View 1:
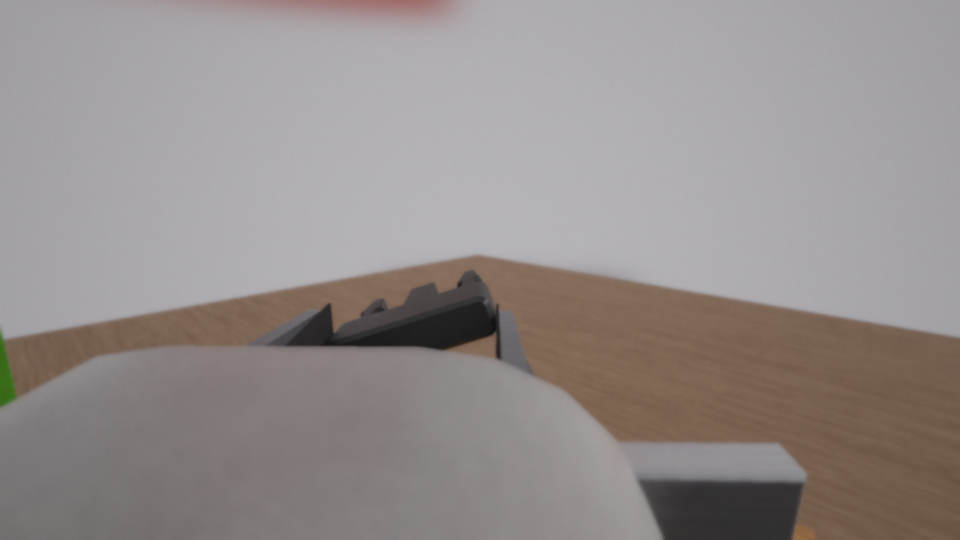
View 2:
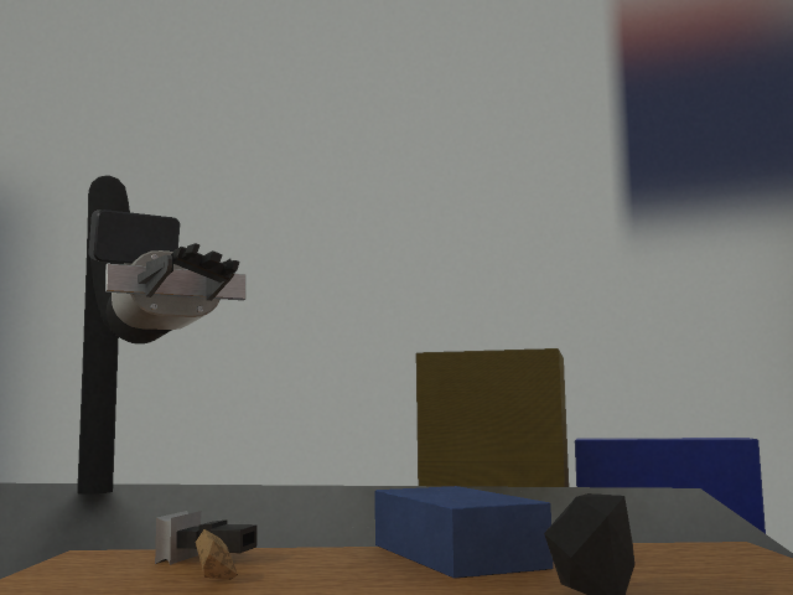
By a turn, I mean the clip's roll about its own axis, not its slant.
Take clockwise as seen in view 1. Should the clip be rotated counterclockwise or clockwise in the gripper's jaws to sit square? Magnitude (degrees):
18° clockwise
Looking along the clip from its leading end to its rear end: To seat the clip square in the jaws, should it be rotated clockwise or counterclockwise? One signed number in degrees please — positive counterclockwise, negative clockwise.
+18
